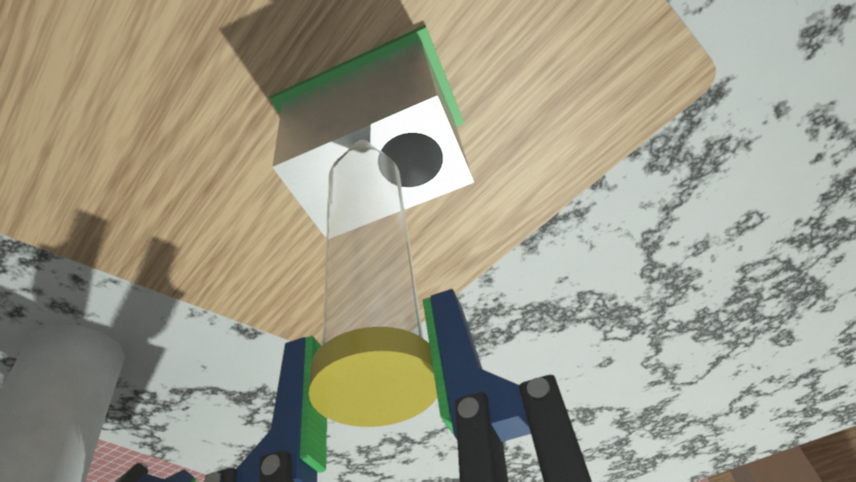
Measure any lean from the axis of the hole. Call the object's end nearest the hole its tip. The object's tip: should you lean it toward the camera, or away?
toward

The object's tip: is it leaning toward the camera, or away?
away

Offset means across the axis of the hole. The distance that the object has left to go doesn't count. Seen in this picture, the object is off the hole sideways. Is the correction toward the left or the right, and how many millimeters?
Toward the right, 19 mm

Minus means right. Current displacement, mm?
19 mm

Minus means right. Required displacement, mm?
-19 mm

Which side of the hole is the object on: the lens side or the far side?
the lens side

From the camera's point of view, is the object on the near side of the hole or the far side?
The near side.

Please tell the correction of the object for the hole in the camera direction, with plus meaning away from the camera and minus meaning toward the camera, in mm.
+10 mm
